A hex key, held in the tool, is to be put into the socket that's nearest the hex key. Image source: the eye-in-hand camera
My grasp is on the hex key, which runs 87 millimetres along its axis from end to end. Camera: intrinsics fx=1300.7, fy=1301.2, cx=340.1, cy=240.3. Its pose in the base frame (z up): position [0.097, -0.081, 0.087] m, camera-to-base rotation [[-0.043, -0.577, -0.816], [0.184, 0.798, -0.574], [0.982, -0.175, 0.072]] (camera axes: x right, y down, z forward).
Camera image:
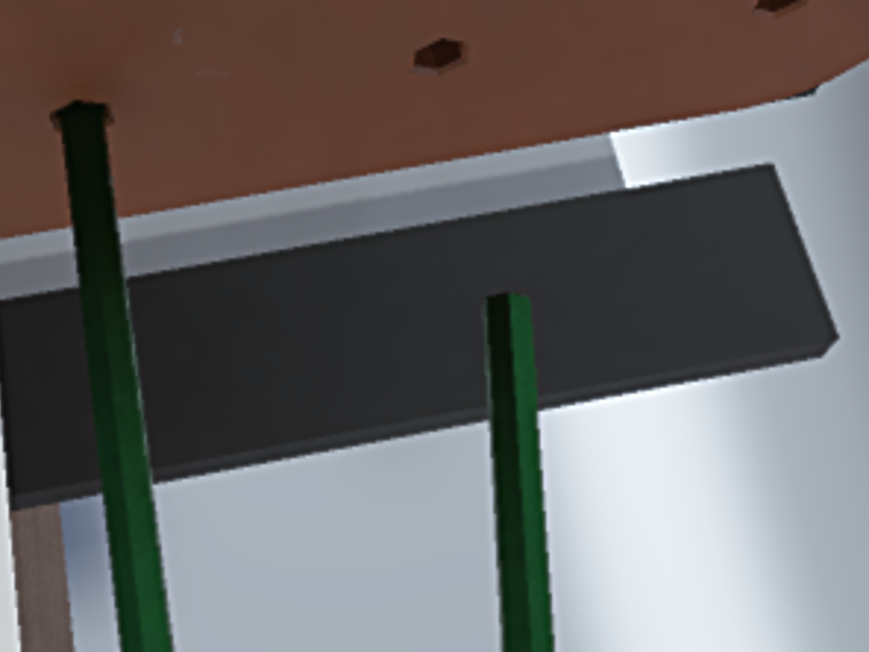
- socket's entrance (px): (439, 58)
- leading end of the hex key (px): (506, 300)
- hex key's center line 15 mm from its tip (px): (519, 512)
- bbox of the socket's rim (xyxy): [415, 42, 464, 73]
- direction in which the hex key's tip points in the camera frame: [0.00, -0.89, 0.45]
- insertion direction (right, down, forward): [-0.19, -0.88, 0.43]
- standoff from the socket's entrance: 20.2 mm
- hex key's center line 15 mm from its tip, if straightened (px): (562, 509)
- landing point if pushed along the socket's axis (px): (441, 62)
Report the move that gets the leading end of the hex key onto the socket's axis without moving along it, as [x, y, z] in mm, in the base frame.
[0.7, 0.1, -0.2]
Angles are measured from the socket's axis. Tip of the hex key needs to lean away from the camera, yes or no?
No
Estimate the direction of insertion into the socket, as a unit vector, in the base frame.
[0.16, -0.99, 0.00]
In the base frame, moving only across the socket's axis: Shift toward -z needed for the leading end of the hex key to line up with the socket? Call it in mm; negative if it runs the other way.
+0.2
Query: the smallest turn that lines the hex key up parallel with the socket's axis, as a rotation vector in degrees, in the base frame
[11, 2, 1]
